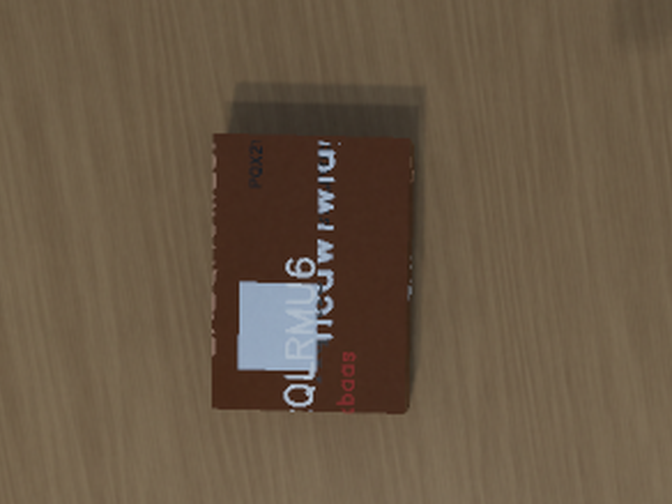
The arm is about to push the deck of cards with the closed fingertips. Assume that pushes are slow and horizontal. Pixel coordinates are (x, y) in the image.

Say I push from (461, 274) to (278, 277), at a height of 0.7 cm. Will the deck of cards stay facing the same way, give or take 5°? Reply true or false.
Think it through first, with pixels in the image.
In the image, it goes mostly left.
The center of mass is at (314, 275).
The push's line passes through the center of mass.
Pushing left, through the center of mass, slides it with almost no turn.
Answer: true
